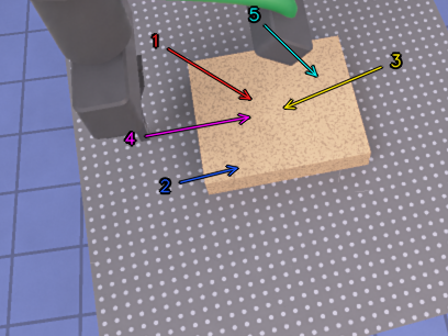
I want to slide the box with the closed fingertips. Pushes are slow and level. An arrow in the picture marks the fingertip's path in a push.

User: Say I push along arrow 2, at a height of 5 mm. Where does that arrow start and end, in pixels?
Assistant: From [180, 182] to [236, 168]

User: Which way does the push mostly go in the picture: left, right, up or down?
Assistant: right

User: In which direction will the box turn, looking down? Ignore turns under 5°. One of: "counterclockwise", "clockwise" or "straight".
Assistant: counterclockwise
